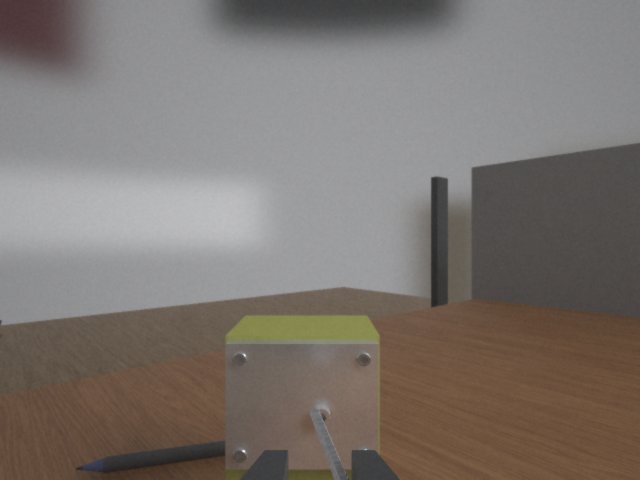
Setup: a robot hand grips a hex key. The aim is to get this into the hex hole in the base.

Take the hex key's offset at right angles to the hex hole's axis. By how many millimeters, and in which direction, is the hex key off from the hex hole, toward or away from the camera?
12 mm toward the camera
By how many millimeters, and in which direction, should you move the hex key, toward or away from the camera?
12 mm away from the camera
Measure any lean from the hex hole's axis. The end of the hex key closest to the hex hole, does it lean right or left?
It leans left.
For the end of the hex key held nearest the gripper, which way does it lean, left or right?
right
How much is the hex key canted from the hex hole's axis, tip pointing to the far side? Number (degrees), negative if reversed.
-1
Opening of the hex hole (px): (321, 418)
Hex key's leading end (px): (314, 412)
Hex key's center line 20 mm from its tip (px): (328, 447)
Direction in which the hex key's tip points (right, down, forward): [-0.19, -0.02, 0.98]
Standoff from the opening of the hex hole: 22 mm
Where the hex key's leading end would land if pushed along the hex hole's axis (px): (315, 386)
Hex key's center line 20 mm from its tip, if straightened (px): (313, 447)
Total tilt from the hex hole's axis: 11°
